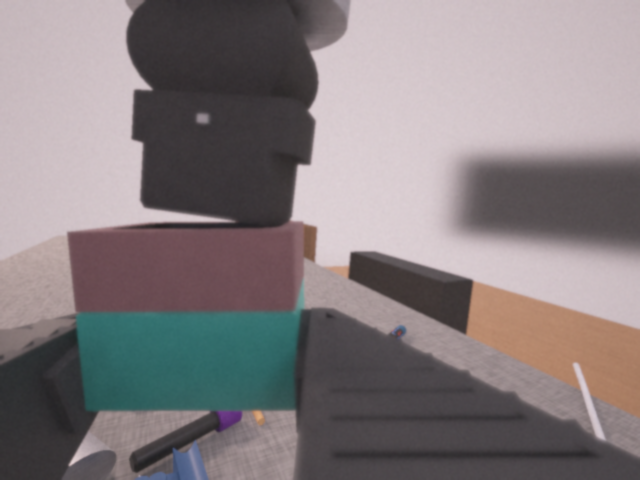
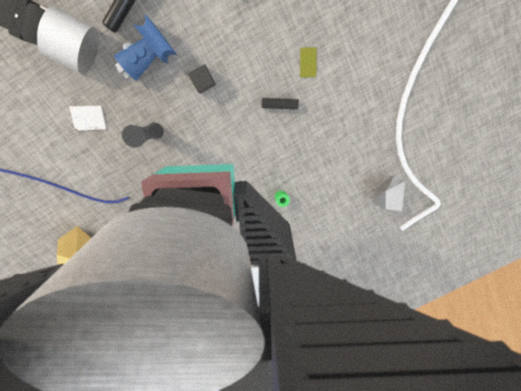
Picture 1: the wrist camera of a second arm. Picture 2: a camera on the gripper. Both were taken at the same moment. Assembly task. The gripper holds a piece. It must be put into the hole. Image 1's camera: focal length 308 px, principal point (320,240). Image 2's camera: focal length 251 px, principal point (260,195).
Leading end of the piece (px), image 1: (220,215)
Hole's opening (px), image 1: (208,225)
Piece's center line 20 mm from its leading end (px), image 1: (227,121)
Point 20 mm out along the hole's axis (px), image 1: (203,129)
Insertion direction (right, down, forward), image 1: [0.01, 0.99, 0.12]
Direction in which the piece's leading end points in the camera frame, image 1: [-0.12, 0.99, 0.12]
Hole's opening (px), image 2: (187,207)
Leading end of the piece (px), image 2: (191,206)
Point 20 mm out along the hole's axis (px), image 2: (174,226)
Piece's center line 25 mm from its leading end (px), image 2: (182,230)
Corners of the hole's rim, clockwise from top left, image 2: (149,188), (220,186), (223,225), (156,228)
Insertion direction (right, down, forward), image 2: [-0.01, -0.32, 0.95]
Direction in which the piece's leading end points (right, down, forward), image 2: [-0.14, -0.31, 0.94]
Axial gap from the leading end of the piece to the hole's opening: 2.0 mm
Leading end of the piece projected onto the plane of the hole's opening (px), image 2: (192,205)
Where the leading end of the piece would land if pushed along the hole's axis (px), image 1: (220,224)

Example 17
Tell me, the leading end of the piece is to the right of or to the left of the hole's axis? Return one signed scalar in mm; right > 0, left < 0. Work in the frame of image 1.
2.5

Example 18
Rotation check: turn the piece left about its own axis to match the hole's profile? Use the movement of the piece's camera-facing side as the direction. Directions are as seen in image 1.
No

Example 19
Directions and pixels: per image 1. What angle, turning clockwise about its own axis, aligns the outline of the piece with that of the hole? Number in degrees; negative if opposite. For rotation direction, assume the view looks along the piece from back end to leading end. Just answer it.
-11.6

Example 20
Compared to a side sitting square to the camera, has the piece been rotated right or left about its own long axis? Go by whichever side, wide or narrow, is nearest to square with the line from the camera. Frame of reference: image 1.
Left

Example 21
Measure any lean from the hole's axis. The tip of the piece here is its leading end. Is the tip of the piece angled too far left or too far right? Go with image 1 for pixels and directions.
Too far left

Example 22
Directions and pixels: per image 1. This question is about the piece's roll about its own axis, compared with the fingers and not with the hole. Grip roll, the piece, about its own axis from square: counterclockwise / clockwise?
Clockwise

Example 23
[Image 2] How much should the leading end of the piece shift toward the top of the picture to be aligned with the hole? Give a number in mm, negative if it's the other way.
-1.2

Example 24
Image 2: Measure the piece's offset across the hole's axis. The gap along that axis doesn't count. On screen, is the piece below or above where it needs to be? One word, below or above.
above

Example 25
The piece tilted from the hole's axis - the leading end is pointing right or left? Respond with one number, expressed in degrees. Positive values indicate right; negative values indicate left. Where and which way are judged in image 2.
-7.3

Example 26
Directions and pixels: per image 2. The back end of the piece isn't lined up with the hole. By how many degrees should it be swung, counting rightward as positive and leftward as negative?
-7.3°
